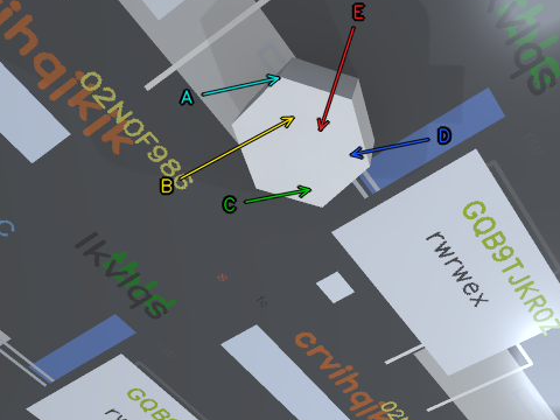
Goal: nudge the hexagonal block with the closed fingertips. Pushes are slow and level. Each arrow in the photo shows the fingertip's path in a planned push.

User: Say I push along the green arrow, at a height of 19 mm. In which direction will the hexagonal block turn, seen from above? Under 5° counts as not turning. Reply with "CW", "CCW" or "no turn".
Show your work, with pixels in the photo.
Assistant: The push goes from (245, 202) to (309, 189).
In the photo, it goes mostly right.
The center of mass is at (307, 133). Projected to the push's height, it's at (305, 138).
The push's line passes below the center of mass.
Pushing right, below the center of mass, turns it counterclockwise.
Answer: CCW
